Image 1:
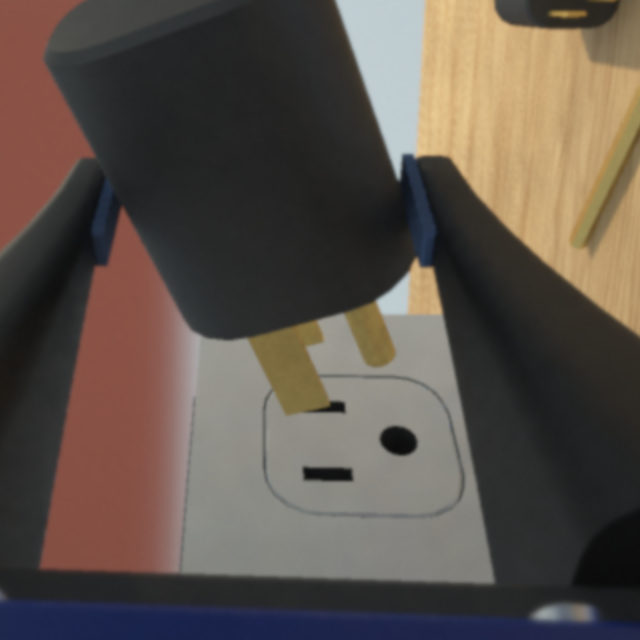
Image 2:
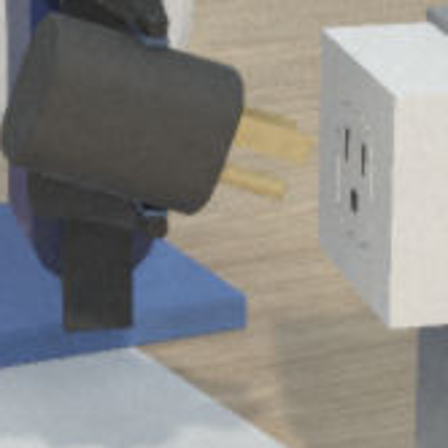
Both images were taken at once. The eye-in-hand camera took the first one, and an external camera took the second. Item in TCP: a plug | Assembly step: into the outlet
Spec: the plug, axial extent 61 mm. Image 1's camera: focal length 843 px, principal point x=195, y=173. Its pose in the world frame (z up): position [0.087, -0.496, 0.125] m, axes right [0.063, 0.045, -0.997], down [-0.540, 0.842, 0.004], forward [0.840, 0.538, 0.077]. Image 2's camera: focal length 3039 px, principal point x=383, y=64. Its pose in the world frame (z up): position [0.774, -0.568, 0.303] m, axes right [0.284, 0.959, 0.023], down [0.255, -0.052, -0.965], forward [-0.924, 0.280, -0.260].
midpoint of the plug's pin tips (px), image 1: x=340, y=367
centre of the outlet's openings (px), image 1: x=359, y=439
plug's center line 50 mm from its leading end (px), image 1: x=208, y=68
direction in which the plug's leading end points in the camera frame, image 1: [0.39, 0.80, 0.45]
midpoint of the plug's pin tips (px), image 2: x=292, y=165
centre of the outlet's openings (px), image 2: x=354, y=174
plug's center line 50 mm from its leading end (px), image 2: x=76, y=100
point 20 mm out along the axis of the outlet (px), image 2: x=264, y=180
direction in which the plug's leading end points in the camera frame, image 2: [0.88, 0.28, 0.38]
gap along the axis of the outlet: 14.2 mm
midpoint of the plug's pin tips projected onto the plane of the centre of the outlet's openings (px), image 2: x=356, y=161
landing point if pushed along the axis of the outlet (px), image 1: x=336, y=433

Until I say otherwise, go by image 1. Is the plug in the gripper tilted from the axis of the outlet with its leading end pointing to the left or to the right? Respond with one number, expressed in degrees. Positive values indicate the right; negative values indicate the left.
20

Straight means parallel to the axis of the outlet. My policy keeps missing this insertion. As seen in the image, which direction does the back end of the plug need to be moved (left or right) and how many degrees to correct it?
Right, 20 degrees

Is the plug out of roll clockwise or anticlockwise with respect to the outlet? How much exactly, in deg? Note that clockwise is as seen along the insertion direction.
0°

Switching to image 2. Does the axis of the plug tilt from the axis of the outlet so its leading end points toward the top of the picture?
no

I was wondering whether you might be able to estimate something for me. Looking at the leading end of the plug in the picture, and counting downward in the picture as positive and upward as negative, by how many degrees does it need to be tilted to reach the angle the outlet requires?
-19°

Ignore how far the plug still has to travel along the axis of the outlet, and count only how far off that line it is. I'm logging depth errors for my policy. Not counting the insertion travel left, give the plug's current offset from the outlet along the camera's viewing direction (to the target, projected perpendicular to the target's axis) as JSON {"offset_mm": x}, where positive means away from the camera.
{"offset_mm": -2.0}

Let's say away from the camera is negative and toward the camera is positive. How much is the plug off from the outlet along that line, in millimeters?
+2.0 mm
